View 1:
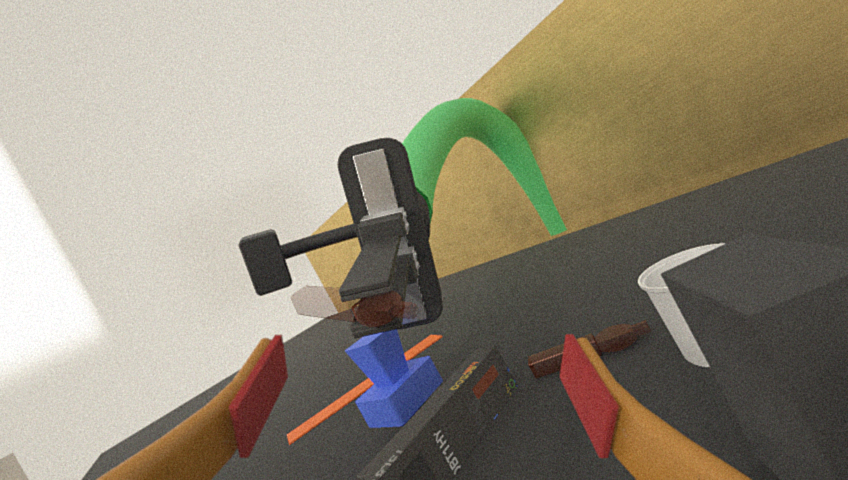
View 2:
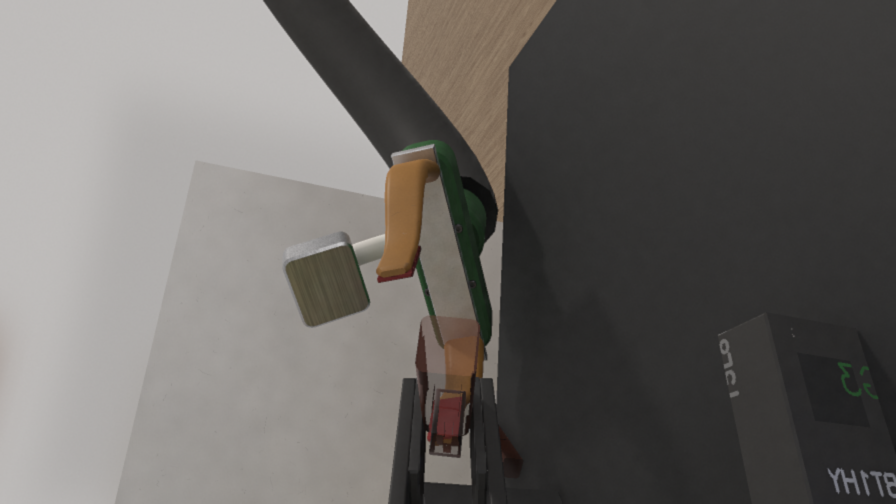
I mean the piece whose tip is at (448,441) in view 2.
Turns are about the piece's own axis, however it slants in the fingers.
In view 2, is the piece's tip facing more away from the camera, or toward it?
Away

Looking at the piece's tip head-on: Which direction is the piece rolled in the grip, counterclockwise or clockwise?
Counterclockwise

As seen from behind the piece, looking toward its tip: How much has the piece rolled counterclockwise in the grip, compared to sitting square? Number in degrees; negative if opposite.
-6

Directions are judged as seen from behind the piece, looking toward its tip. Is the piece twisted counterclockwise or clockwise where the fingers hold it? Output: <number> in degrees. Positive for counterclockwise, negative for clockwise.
-6
